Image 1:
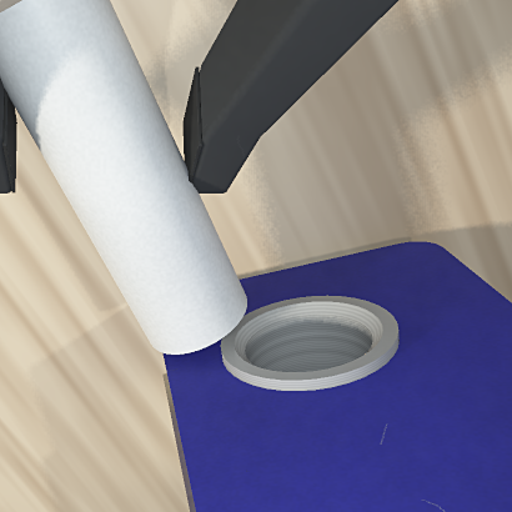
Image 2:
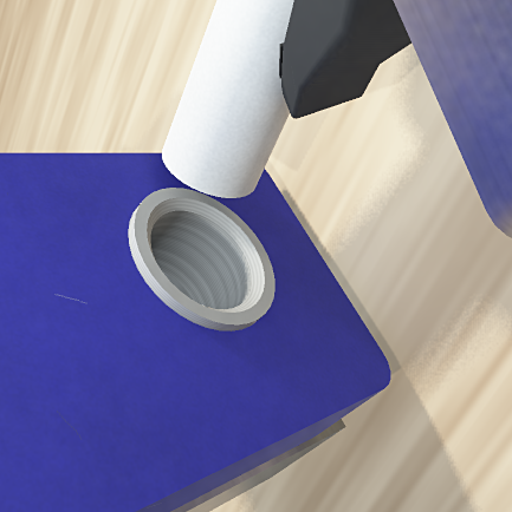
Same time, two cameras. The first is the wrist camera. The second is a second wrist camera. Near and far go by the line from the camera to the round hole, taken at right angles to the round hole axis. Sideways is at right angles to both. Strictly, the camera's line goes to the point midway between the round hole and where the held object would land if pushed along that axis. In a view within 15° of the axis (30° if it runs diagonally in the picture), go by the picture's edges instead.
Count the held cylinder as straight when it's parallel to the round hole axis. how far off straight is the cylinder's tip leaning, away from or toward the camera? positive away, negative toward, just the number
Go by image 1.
+8.6°
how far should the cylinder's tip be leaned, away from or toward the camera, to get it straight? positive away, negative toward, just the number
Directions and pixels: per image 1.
-8.6°
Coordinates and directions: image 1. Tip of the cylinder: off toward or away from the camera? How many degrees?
Away, 8.6°
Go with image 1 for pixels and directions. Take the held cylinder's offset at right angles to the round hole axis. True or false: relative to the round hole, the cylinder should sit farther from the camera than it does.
False
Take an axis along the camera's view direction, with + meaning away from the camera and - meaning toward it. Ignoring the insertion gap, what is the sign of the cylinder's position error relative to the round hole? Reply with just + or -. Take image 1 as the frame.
+
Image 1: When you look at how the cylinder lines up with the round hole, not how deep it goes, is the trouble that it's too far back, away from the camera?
Yes
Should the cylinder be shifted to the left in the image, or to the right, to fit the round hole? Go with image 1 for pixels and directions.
It should be shifted to the right.
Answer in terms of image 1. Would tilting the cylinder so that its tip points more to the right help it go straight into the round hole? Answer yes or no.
no
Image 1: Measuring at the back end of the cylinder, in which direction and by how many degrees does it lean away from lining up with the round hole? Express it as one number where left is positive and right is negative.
+13.3°
